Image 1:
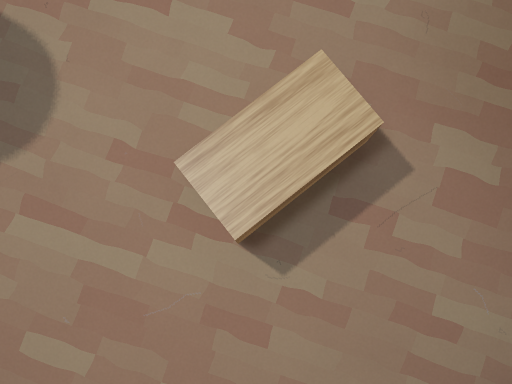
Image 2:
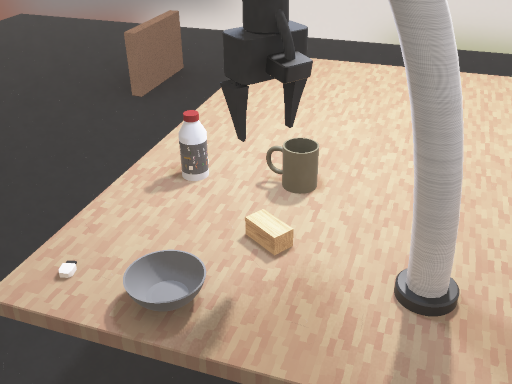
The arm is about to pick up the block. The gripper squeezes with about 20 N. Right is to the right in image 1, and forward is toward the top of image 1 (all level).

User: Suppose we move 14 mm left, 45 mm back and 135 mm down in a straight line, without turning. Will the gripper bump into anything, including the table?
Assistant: No.
